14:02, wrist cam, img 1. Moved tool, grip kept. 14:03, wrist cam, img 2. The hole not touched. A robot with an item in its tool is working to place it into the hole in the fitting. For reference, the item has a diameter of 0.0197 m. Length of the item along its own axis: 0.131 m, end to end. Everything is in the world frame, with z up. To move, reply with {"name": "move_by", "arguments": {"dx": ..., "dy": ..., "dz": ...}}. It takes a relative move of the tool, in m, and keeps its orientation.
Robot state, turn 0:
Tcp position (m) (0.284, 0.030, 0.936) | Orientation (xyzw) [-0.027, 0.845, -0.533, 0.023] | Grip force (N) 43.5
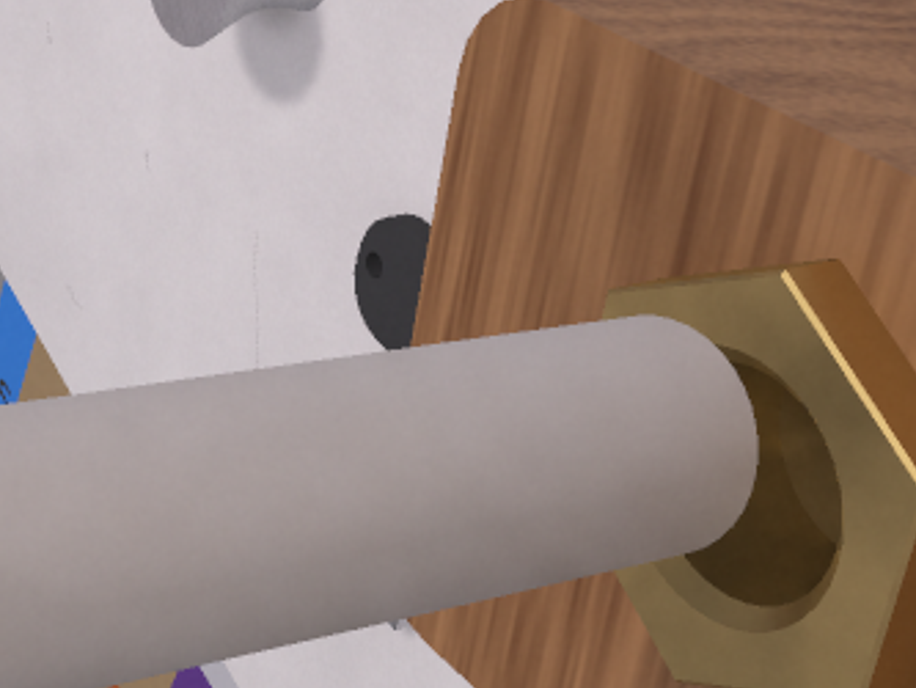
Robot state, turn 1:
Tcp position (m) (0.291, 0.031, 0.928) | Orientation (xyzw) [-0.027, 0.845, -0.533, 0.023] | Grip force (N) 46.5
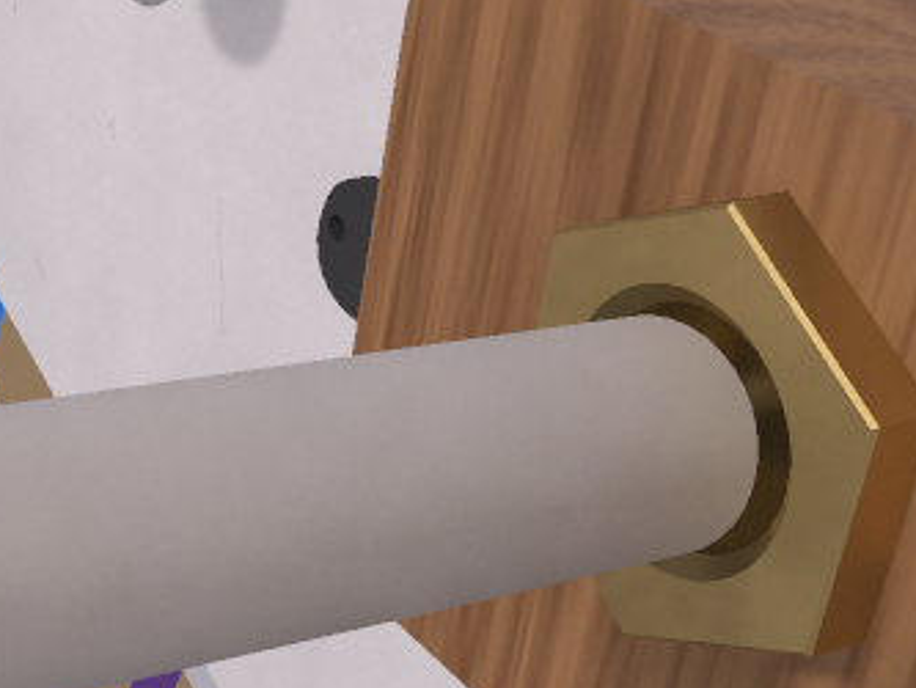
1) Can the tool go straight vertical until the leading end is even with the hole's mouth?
{"name": "move_by", "arguments": {"dx": 0.000, "dy": 0.000, "dz": -0.002}}

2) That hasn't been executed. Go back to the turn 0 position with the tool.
{"name": "move_by", "arguments": {"dx": -0.007, "dy": -0.001, "dz": 0.008}}
